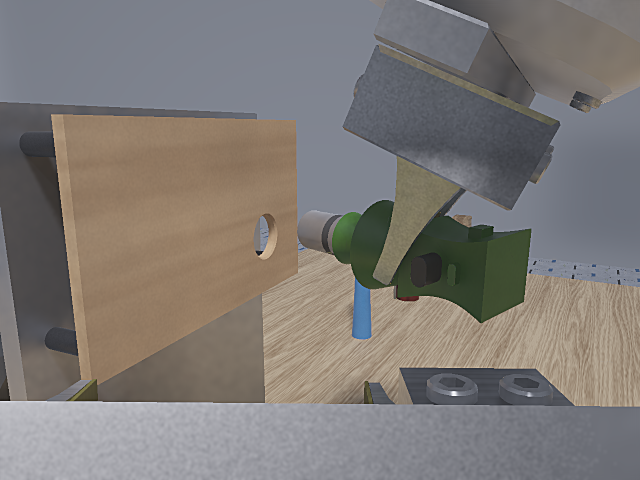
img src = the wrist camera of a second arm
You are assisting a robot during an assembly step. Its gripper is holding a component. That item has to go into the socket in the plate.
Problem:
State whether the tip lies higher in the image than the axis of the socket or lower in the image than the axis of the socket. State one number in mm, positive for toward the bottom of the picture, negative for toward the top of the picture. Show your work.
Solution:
Tip at [310, 229], socket at [265, 236]
Gap along the axis ≈ 13.4 mm
Pushed straight in, it lands at [272, 225]
Its miss has a component of 11.2 px toward the top of the picture
Scale that way ≈ 3.18 px/mm
Offset = 11.2 / 3.18 = 3.5 mm
So: -3.5

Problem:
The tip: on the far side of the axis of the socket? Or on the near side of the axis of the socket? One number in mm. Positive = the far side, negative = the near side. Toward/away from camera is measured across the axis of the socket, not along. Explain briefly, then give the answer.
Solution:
Tip at [310, 229], socket at [265, 236]
Gap along the axis ≈ 13.4 mm
Pushed straight in, it lands at [272, 225]
Its miss has a component of 5.9 px to the far side
Scale that way ≈ 1.59 px/mm
Offset = 5.9 / 1.59 = 3.7 mm
So: 3.7

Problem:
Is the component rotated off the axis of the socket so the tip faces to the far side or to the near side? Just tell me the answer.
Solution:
far side
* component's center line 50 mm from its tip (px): [452, 261]
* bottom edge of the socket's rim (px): [264, 257]
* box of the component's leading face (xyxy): [297, 211, 323, 247]
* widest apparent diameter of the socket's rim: 42 px
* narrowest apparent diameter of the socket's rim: 21 px
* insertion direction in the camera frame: [-0.91, -0.09, 0.41]
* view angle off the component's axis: 44°
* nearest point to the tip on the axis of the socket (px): [304, 240]
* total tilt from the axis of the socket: 22°
